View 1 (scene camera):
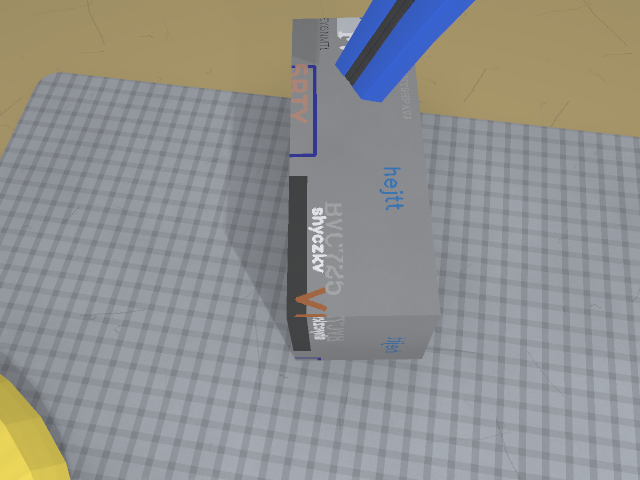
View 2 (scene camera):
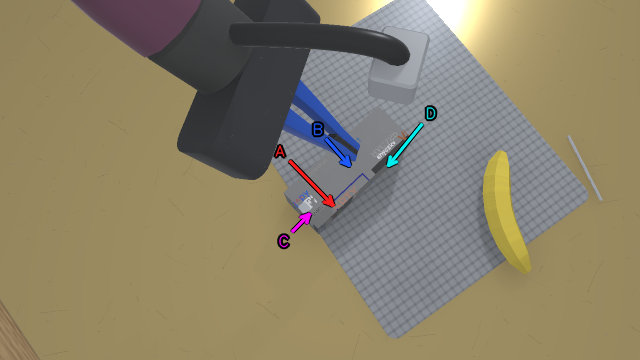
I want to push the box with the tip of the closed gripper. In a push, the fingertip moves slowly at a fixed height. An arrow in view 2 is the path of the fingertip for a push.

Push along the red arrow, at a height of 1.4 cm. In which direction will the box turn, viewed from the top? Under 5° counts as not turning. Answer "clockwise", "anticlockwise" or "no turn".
anticlockwise
